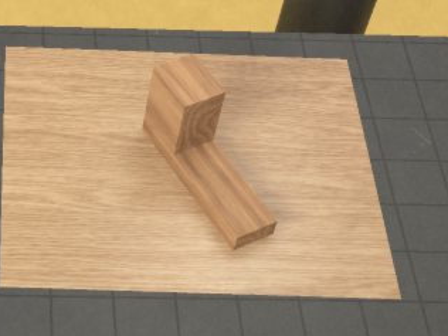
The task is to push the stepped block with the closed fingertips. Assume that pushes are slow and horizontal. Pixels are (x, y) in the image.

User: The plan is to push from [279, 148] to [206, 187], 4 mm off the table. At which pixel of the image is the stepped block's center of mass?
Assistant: [194, 136]

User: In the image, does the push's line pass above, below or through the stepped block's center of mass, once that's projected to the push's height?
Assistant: Below it

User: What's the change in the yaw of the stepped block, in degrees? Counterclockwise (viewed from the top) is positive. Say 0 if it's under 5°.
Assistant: -29
